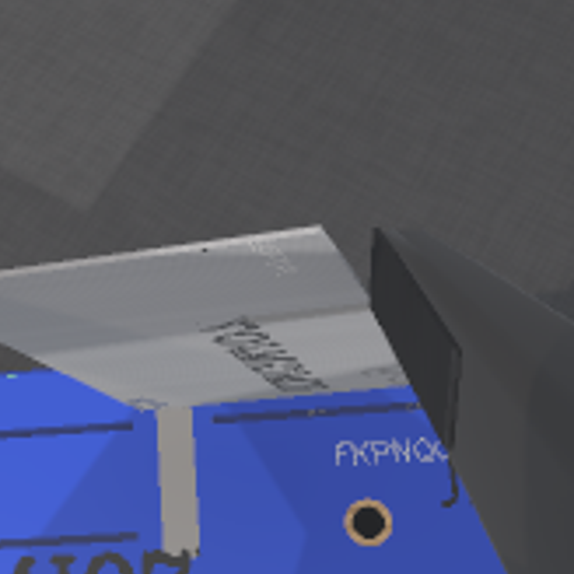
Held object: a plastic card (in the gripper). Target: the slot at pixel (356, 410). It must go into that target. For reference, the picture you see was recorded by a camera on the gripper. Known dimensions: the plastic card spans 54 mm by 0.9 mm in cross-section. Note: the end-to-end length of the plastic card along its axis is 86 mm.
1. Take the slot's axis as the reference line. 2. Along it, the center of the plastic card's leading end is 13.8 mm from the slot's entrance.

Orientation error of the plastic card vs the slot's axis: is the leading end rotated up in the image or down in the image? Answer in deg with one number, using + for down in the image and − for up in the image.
-2

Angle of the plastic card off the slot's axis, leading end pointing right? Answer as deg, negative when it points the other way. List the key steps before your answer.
Leading end at (280, 395)
50 mm back along its center line: (191, 331)
If it were straight, that would be at (275, 313)
The difference has a component of 84.9 px left
At about 7.02 px/mm, that's 84.9 / 7.02 = 12.1 mm
Its back end leans asin(12.1 / 50) = 14° that way, so its leading end points right
Final answer: +14
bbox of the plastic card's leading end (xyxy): [147, 379, 425, 410]
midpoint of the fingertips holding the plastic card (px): (142, 267)
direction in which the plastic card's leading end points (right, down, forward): [0.37, 0.27, 0.89]
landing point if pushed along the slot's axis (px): (281, 412)
